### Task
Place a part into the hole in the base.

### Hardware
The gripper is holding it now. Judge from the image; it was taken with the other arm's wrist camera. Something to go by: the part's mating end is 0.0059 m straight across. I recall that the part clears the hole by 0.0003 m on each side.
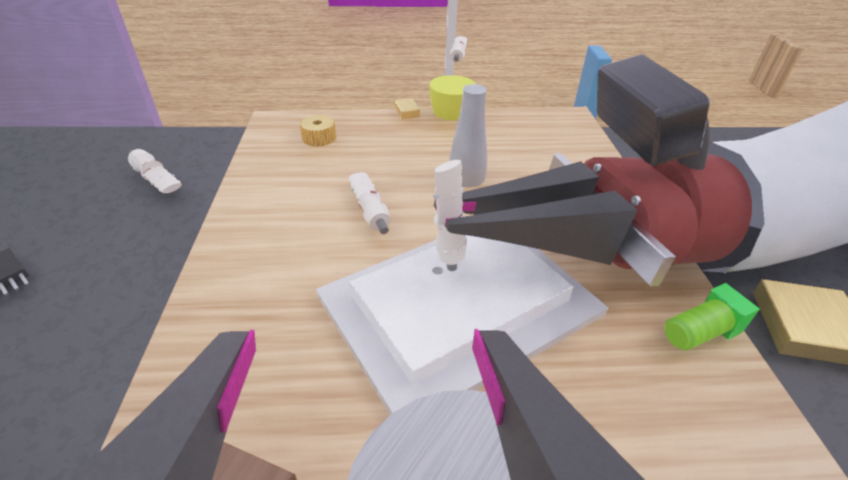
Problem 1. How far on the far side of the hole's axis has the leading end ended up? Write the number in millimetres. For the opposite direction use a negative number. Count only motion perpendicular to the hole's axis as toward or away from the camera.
-1.7
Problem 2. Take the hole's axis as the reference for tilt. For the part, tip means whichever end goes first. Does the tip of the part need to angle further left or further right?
Further left
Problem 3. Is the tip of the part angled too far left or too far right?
Too far right
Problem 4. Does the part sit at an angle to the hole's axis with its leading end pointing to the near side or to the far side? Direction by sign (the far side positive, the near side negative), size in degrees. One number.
2
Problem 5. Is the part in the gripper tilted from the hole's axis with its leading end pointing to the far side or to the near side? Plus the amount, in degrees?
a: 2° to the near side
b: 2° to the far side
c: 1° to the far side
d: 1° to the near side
b
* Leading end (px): (452, 267)
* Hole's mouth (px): (437, 270)
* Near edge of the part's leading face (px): (451, 271)
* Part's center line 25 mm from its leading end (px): (450, 233)
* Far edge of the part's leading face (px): (452, 263)
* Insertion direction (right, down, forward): [-0.01, 0.76, 0.66]
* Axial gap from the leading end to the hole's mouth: 4.5 mm
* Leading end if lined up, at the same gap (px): (438, 264)
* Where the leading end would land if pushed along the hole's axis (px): (451, 273)
